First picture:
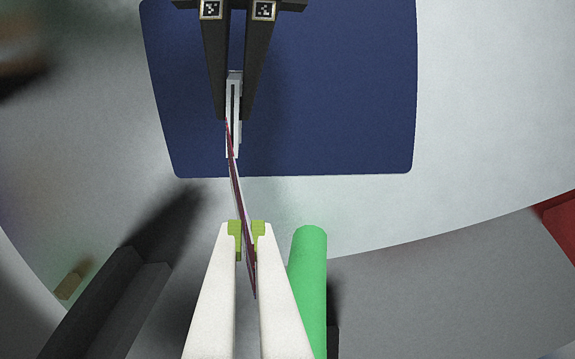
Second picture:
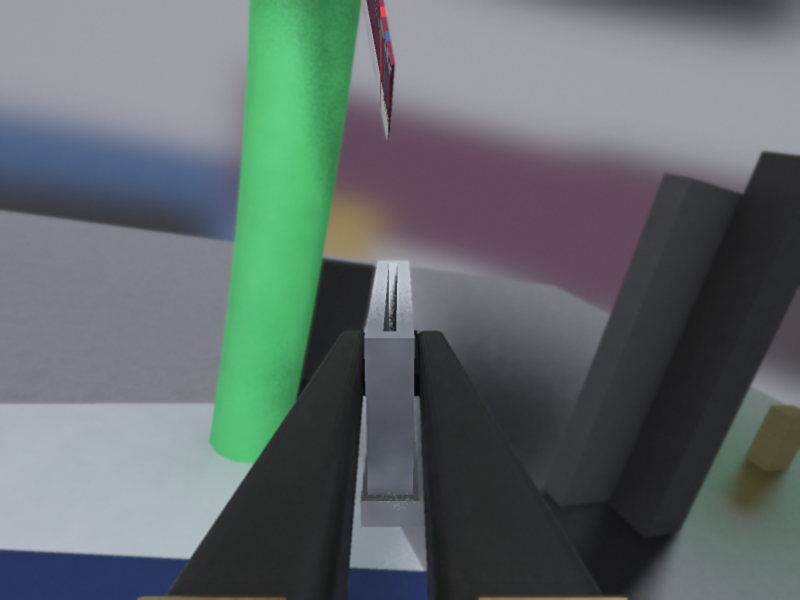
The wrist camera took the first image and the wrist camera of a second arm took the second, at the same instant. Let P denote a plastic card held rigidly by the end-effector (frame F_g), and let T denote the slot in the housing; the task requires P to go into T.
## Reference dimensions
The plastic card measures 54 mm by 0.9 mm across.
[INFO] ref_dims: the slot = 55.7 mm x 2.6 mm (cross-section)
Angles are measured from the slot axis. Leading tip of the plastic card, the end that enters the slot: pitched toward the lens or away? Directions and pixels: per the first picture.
Toward the lens

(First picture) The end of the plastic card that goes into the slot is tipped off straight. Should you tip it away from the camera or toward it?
away

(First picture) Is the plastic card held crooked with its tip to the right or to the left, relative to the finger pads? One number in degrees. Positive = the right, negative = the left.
-10.5

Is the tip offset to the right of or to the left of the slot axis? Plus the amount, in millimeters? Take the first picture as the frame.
Right, 1.8 mm

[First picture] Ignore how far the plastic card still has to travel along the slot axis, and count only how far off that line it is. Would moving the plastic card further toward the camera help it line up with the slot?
Yes

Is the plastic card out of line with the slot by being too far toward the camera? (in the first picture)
No

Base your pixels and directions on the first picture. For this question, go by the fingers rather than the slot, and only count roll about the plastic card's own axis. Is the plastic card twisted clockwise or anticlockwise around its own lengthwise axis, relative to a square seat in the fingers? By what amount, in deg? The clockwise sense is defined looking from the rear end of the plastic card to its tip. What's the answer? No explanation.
Anticlockwise, 2.3 degrees

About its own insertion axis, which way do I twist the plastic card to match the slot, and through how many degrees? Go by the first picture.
Clockwise, through 3.7 degrees.

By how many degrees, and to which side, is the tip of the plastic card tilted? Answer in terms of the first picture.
13.0° to the left

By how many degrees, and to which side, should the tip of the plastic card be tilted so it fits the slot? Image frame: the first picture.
13.0° to the right

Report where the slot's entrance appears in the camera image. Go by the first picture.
(232, 120)

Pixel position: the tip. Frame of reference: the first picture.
(228, 153)

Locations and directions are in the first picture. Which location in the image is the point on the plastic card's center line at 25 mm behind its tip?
(233, 180)

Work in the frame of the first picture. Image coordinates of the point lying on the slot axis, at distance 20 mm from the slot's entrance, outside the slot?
(230, 129)

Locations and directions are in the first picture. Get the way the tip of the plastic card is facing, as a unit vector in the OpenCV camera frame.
[-0.25, -0.68, 0.69]

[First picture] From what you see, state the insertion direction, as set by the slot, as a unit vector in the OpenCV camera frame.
[-0.09, -0.48, 0.87]

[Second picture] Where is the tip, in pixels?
(390, 111)

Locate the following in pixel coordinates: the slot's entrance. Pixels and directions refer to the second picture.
(391, 290)

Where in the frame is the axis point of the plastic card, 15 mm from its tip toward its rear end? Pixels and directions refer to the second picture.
(378, 47)

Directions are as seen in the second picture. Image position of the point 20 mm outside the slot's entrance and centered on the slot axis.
(391, 208)

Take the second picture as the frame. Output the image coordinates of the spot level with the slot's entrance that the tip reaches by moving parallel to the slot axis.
(391, 280)

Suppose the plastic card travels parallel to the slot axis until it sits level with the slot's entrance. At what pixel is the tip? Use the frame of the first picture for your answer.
(232, 131)
